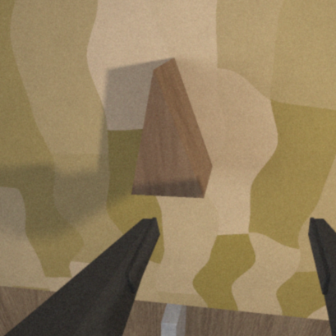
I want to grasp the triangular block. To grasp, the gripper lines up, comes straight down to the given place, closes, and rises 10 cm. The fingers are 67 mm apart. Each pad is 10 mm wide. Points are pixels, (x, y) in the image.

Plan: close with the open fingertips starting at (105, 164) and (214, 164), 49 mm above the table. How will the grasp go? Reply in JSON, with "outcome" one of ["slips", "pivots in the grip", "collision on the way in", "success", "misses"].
{"outcome": "misses"}
